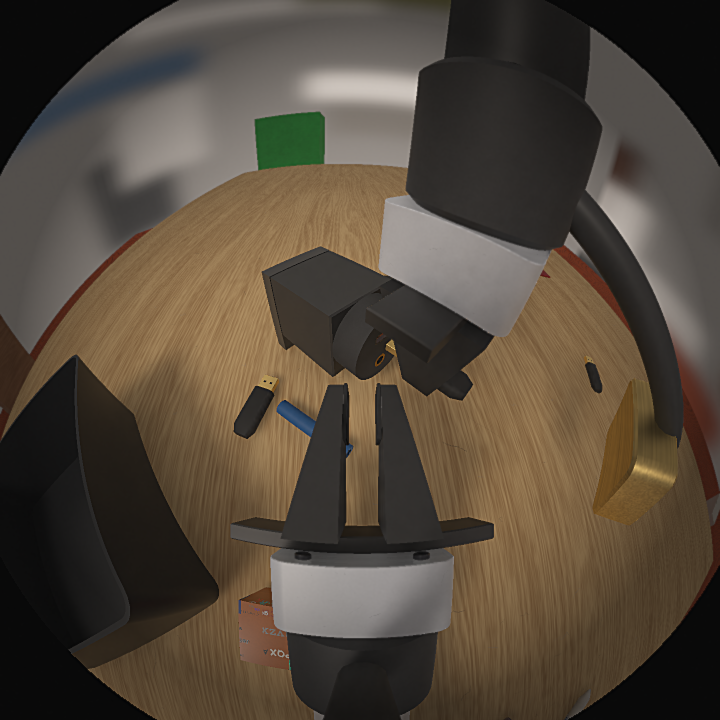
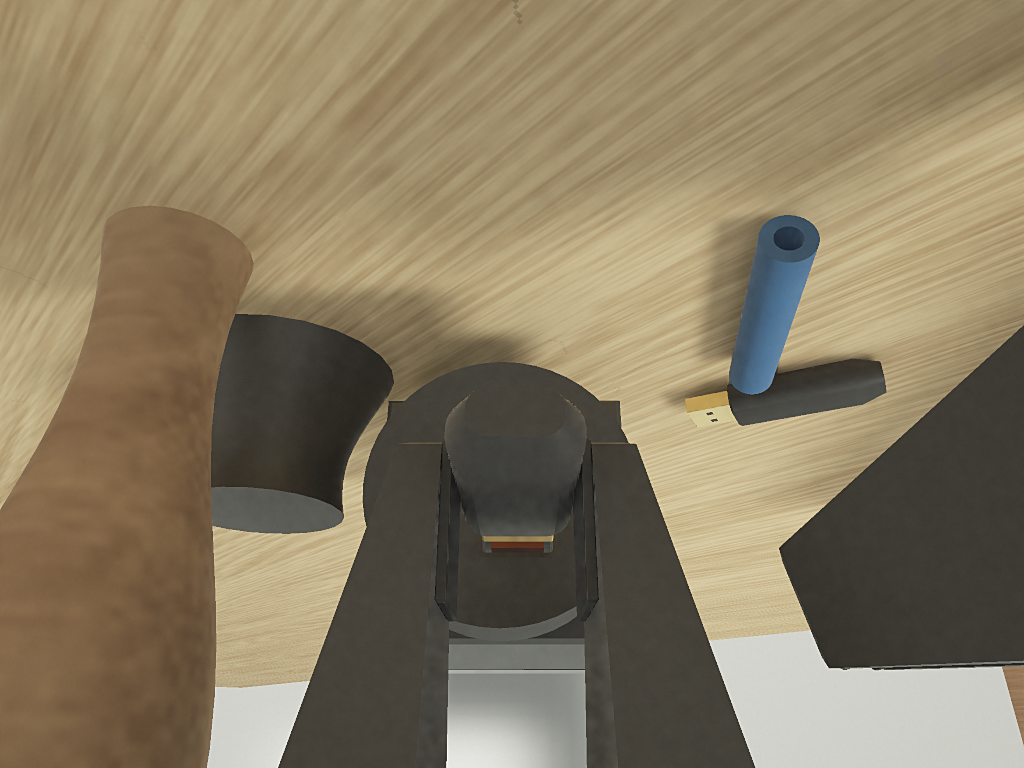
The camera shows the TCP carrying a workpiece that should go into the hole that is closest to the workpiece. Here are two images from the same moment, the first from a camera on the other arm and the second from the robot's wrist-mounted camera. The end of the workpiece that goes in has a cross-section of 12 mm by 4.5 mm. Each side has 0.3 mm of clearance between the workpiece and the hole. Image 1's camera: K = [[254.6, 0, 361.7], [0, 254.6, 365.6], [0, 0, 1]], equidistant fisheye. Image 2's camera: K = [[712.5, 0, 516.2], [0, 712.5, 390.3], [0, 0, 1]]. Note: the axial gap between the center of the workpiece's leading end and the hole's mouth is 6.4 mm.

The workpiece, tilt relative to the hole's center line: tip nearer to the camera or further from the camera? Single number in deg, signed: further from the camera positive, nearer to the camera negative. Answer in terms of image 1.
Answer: 0.0
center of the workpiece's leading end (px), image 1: (392, 341)
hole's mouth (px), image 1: (383, 335)
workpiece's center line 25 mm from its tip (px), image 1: (429, 365)
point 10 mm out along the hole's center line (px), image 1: (397, 344)
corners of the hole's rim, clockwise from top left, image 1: (376, 337), (391, 326), (389, 333), (376, 344)
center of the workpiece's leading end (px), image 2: (517, 529)
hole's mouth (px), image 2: (517, 538)
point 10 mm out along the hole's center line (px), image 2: (517, 523)
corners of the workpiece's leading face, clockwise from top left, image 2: (483, 516), (552, 516), (553, 541), (482, 542)
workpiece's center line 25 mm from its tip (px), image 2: (516, 483)
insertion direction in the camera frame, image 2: [0.00, 0.44, 0.90]
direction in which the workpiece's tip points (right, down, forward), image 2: [0.01, 0.43, 0.90]
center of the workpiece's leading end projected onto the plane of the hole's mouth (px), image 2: (517, 538)
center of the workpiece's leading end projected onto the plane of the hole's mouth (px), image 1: (383, 335)
